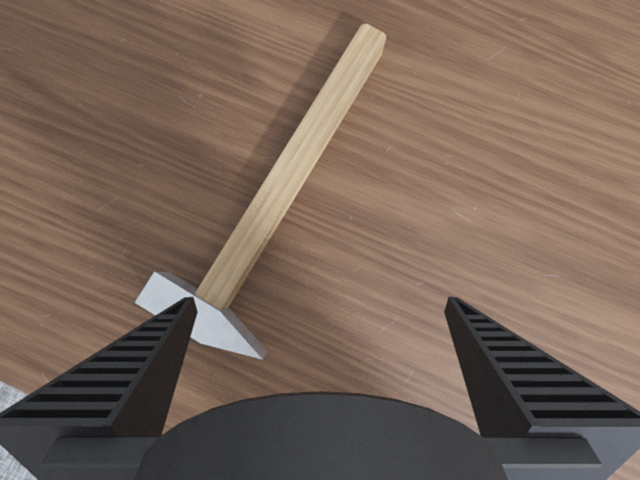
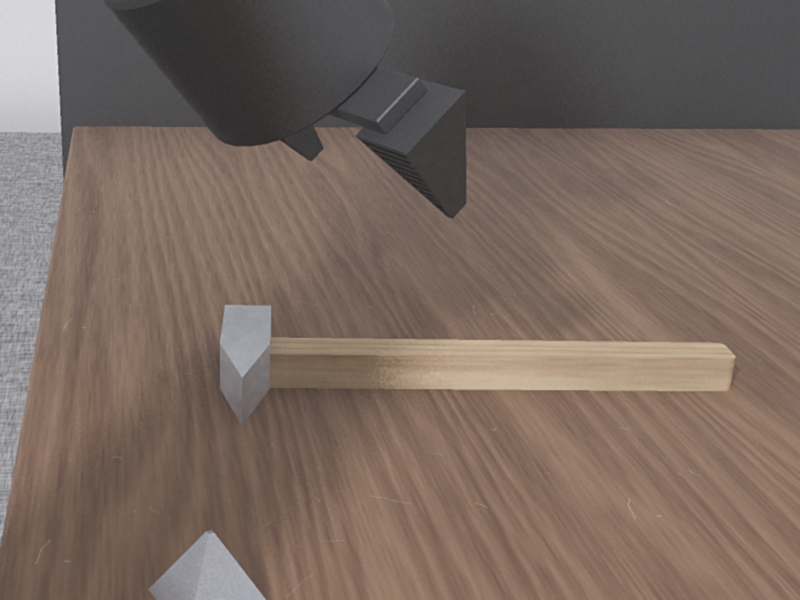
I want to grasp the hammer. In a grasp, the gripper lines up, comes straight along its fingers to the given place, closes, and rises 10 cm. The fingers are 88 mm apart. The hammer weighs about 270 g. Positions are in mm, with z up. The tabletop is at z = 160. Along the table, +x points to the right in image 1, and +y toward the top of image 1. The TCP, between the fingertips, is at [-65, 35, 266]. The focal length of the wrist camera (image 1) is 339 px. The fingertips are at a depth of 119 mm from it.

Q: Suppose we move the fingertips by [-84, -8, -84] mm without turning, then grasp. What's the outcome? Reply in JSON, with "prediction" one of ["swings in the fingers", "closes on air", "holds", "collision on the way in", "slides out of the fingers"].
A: {"prediction": "slides out of the fingers"}
